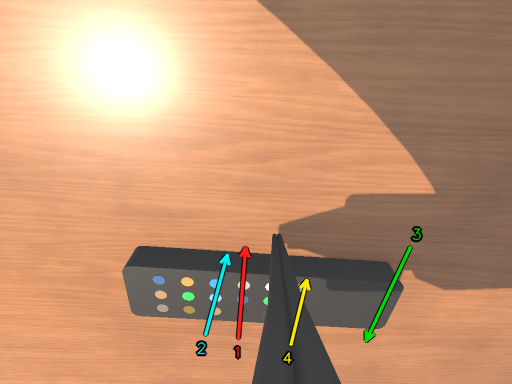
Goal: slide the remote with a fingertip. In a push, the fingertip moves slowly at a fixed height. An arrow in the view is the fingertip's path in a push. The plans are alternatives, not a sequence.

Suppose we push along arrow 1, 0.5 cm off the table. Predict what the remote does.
It slides, and turns clockwise by about 35° (seen from above).

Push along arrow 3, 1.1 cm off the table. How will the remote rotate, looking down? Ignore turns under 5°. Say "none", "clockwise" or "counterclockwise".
clockwise

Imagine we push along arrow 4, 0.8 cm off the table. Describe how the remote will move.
It slides, and turns counterclockwise by about 25° (seen from above).
